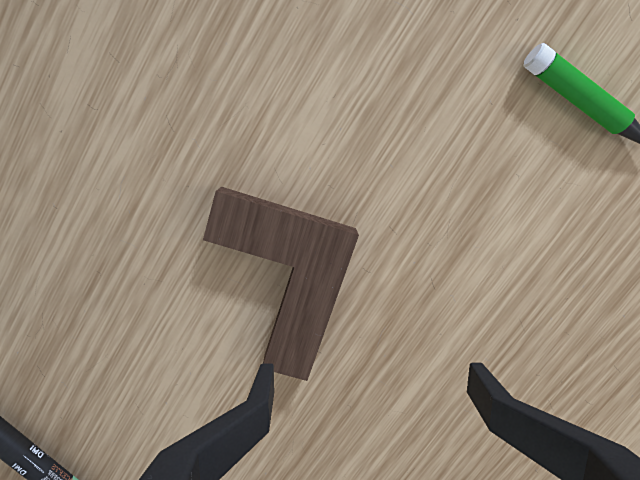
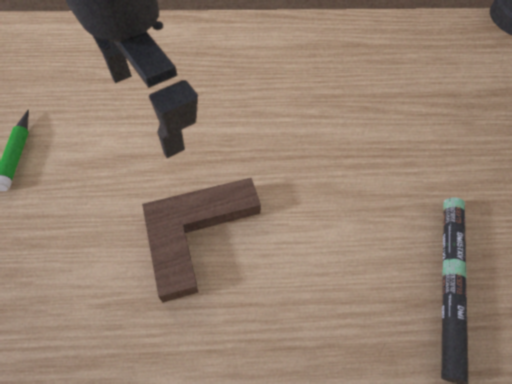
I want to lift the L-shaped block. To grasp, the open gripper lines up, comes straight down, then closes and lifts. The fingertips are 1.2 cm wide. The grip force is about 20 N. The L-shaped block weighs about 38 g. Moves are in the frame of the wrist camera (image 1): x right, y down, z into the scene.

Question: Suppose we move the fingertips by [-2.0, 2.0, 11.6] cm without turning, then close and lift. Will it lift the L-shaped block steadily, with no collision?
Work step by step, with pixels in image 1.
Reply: Open fingertips: [260, 351] and [368, 351]
Their height above the table: 0.4 cm
Way in: clear.
The fingers overlap it by 1.2 cm from their tips.
Width at the pads: 2.8 cm
Once gripped, the pads press on it about 5° from head-on.
Weight: about 38 g
Center of mass: [291, 274], 5.1 cm horizontally from the middle of where it's gripped
The pads can hold that.
Answer: Yes.

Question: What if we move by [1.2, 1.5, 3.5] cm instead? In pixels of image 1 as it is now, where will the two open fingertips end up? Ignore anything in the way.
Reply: [312, 388] and [469, 387]

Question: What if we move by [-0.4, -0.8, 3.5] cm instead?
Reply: [274, 333] and [431, 332]

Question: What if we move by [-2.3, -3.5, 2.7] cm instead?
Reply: [223, 269] and [388, 269]

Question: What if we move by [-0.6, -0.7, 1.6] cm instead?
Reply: [261, 346] and [436, 346]

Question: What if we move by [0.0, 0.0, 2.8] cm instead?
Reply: [281, 357] and [444, 356]

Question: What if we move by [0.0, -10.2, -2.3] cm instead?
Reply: [264, 41] and [495, 44]

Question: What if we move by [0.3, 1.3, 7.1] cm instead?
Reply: [295, 359] and [426, 359]
